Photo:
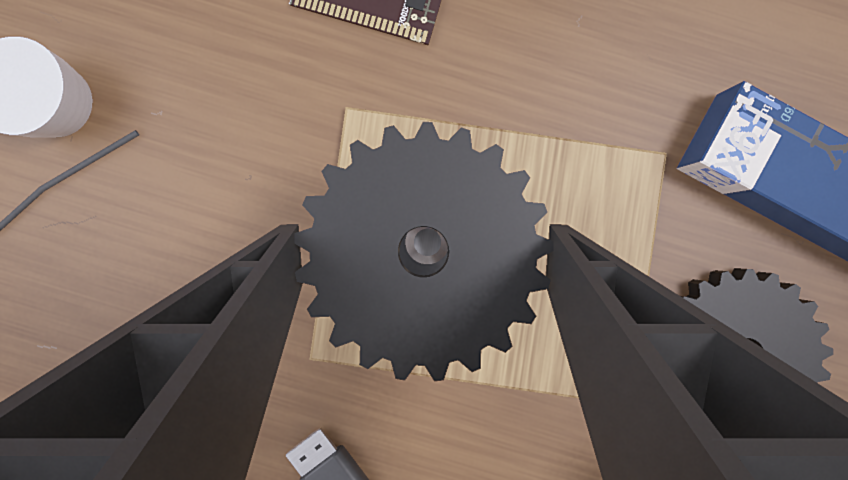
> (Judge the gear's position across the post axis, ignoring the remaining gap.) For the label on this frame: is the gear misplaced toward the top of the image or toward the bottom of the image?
Bottom
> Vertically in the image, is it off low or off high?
Low
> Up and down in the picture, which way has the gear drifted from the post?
Down
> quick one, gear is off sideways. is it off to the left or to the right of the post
to the left
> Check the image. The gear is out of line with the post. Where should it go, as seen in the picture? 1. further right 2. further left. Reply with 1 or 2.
1
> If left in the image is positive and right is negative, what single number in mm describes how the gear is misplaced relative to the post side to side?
+0.9 mm
